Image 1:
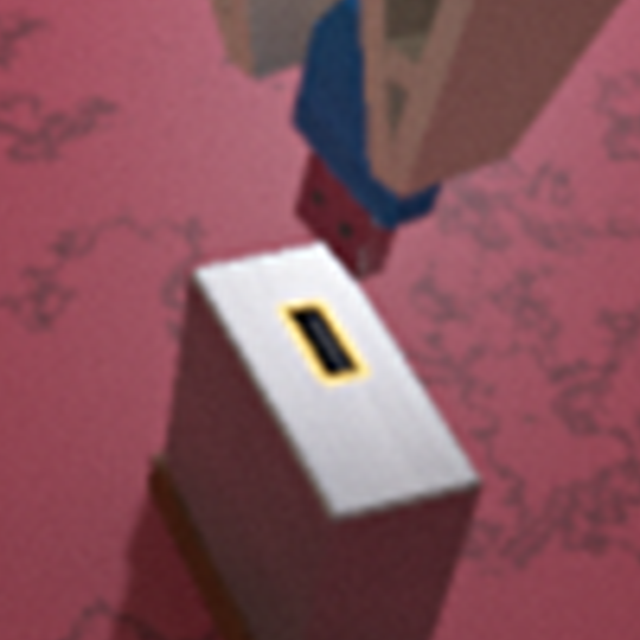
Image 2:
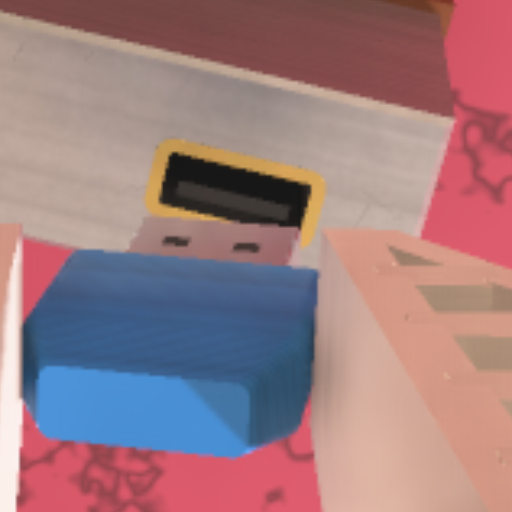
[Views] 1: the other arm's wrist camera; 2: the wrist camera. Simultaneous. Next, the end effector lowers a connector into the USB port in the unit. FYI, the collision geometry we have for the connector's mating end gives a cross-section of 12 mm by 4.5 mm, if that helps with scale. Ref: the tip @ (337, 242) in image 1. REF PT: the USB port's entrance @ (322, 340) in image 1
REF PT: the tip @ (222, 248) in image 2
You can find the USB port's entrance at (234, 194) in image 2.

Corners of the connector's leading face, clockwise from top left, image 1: (291, 213), (323, 201), (384, 273), (352, 285)
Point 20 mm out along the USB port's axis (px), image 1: (350, 211)
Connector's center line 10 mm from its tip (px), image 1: (356, 180)
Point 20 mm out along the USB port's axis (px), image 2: (221, 282)
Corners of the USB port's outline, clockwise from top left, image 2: (170, 151), (313, 185), (298, 236), (157, 203)
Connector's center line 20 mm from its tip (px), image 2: (176, 343)
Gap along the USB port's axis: 16 mm
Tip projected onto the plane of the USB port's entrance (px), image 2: (233, 180)
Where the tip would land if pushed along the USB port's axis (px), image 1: (315, 344)
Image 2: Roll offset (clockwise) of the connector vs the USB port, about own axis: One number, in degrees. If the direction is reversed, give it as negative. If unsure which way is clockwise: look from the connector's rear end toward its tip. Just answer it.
-11
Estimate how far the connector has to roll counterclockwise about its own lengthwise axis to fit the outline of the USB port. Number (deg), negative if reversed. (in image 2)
-11
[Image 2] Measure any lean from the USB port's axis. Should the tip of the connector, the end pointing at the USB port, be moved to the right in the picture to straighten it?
No
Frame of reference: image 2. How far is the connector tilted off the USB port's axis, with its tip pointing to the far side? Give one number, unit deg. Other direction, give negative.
1
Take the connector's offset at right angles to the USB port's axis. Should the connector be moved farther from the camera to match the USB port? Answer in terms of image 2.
Yes
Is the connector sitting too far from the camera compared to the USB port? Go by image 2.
No
